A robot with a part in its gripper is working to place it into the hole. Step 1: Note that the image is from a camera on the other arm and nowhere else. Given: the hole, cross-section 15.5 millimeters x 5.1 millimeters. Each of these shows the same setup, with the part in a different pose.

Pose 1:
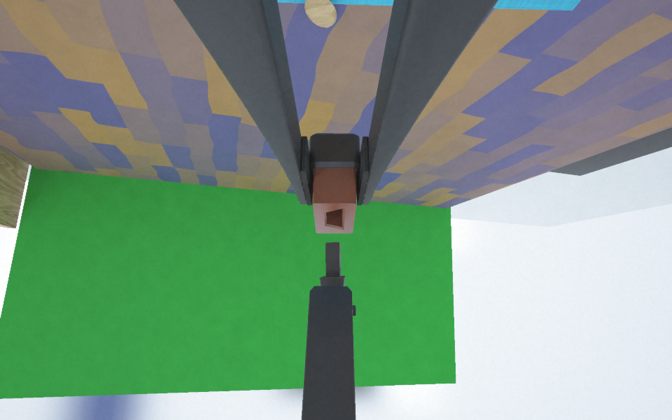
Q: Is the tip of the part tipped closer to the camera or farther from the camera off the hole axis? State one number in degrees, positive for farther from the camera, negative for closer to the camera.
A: -16

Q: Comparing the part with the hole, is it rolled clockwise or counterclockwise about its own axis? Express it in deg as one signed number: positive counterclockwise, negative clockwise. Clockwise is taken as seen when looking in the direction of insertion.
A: +3

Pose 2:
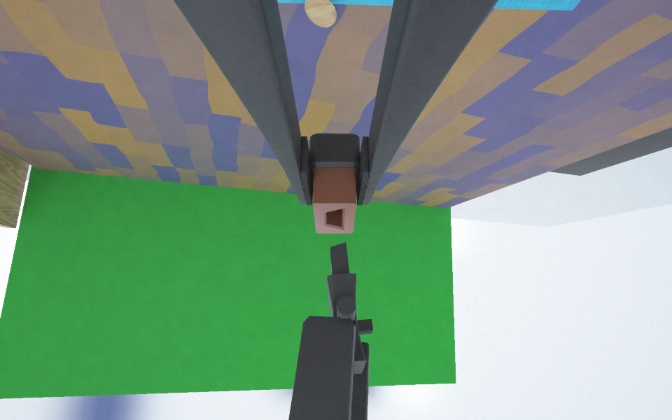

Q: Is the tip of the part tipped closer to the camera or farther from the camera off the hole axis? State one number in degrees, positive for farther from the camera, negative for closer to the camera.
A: +6

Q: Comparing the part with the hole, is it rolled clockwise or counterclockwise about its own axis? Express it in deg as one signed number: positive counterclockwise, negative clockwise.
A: 0

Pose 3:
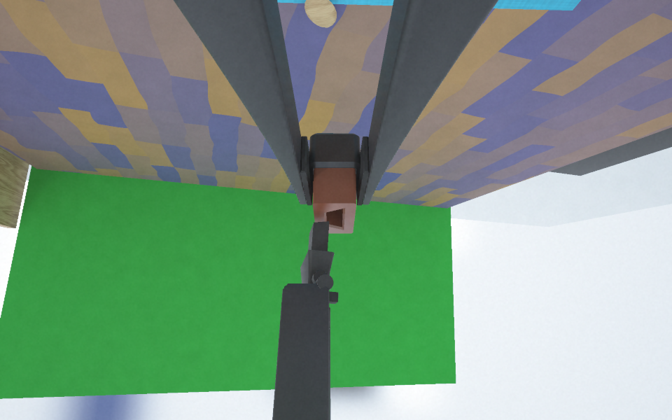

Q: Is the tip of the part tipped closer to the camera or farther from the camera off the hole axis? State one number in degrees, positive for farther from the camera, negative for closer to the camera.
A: -2

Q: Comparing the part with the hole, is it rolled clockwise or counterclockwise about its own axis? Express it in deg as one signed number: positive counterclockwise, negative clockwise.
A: -11

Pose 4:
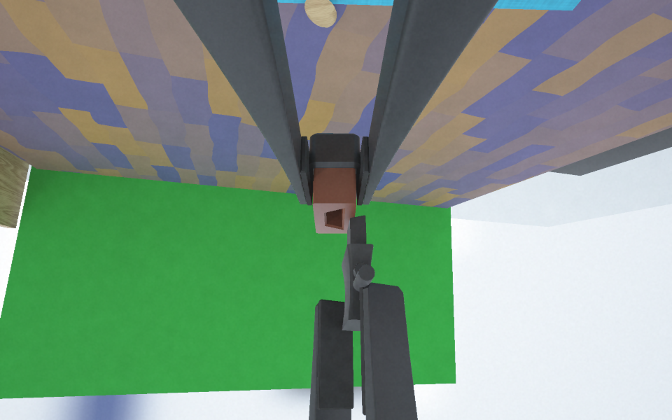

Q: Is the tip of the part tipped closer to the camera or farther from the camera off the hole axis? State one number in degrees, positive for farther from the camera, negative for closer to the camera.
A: 0

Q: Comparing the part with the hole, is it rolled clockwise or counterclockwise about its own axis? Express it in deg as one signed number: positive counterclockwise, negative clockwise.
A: -3
